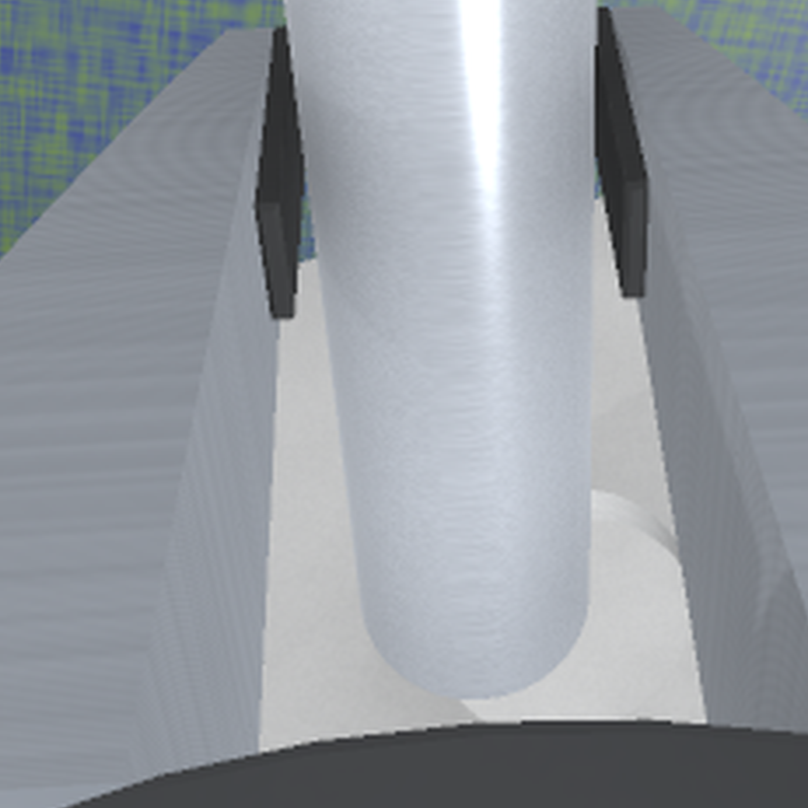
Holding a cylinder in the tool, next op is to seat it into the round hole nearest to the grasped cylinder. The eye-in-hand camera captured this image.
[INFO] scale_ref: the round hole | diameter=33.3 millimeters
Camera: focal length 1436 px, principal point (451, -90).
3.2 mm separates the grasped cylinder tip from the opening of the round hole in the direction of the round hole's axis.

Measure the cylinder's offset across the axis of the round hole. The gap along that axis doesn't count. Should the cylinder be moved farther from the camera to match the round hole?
No

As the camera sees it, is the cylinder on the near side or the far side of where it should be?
the far side

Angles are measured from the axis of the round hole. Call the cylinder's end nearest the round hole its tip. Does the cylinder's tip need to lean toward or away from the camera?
It needs to lean toward the camera.

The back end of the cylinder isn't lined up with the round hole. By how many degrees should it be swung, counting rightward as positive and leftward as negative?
-11.2°

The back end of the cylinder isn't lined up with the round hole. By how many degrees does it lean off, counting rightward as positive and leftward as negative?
+11.2°

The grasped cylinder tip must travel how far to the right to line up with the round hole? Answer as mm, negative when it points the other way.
+9.2

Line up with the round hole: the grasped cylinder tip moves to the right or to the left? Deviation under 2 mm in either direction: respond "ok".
right

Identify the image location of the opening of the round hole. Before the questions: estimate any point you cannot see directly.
(560, 603)

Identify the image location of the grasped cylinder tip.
(474, 586)

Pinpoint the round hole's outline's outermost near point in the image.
(609, 724)

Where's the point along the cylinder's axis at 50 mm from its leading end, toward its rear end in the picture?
(458, 302)

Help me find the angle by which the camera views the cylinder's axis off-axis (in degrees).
33.5°

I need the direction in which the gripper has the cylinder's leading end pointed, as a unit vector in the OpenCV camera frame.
[0.04, 0.85, 0.52]

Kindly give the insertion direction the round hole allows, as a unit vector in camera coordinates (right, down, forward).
[0.25, 0.84, 0.47]

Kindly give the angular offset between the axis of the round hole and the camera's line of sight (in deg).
36.0°

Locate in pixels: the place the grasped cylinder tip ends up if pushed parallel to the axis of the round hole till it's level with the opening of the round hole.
(480, 602)
